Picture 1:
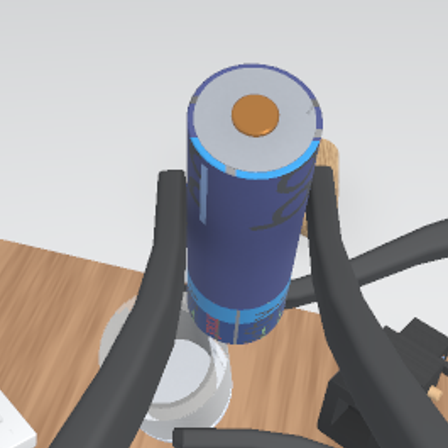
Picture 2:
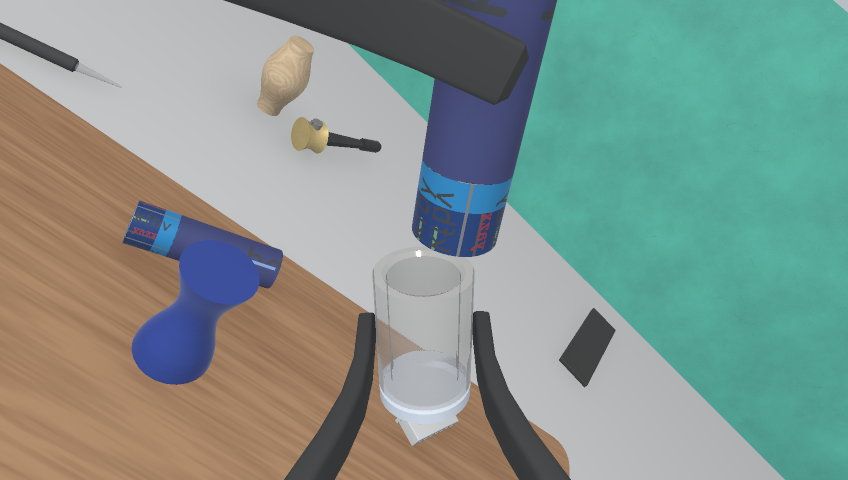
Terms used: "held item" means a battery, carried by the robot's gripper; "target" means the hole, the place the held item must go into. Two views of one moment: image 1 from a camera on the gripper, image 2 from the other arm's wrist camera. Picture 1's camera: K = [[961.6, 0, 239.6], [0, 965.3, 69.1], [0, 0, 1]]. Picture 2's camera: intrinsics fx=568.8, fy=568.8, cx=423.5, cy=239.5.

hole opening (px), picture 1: (163, 352)
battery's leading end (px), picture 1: (236, 296)
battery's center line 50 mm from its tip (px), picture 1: (248, 181)
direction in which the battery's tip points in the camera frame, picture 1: [-0.04, 0.58, 0.81]
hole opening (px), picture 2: (423, 271)
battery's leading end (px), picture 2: (454, 233)
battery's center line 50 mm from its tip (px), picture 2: (497, 21)
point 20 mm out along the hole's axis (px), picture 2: (422, 209)
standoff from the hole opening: 22 mm
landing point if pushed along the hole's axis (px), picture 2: (452, 305)
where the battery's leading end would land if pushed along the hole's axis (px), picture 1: (237, 319)
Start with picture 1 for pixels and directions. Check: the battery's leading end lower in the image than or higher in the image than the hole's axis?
higher
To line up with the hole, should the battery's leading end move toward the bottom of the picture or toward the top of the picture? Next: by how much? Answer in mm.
down, 8 mm
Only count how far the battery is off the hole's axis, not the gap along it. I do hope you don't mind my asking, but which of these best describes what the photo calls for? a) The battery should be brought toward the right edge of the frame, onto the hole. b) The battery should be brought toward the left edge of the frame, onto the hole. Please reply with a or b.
b
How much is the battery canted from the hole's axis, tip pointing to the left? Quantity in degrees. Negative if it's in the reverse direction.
3
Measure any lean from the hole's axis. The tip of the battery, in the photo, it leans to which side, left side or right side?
left
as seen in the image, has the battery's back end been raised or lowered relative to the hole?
it's been raised.
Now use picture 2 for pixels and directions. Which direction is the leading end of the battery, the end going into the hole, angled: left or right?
left
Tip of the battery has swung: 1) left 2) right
1
